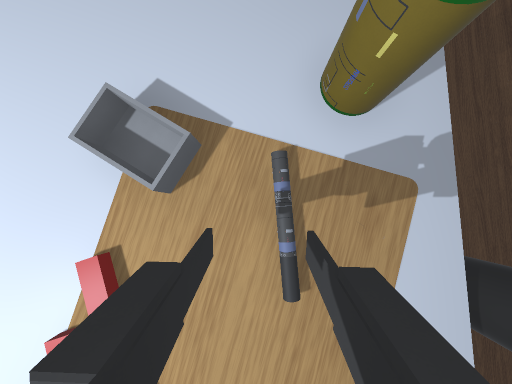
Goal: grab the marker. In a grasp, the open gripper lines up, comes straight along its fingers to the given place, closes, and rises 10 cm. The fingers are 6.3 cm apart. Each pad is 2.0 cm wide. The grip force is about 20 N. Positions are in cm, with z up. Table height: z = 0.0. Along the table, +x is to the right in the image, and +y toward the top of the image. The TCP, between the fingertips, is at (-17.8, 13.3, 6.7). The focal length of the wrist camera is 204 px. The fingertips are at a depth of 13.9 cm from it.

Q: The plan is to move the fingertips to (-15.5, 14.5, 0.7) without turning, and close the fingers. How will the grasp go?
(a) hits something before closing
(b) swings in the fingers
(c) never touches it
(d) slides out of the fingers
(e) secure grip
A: e

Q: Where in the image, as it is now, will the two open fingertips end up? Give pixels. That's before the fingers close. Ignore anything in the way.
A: (251, 219) and (316, 221)

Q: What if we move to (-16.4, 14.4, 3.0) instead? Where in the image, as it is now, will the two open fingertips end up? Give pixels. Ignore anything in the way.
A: (239, 222) and (312, 224)

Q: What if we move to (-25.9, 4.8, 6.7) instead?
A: (89, 374) and (184, 377)
